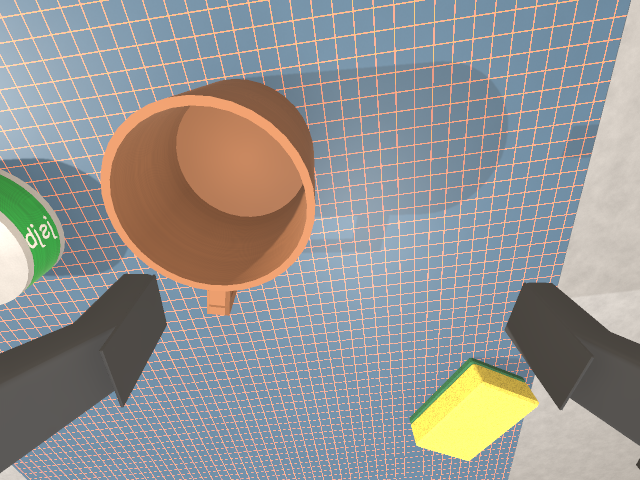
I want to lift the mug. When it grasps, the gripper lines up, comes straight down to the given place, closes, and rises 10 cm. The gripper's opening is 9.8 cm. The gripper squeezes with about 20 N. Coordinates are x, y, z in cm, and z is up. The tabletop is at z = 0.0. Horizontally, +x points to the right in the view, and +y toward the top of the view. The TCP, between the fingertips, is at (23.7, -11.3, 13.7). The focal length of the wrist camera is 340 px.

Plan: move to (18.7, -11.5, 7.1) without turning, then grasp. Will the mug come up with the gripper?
Yes.

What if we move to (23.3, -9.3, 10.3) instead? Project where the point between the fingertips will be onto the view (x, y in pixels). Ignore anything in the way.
(321, 191)

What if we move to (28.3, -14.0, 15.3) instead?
(508, 417)

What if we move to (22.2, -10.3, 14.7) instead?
(282, 300)

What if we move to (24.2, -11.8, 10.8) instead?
(346, 263)
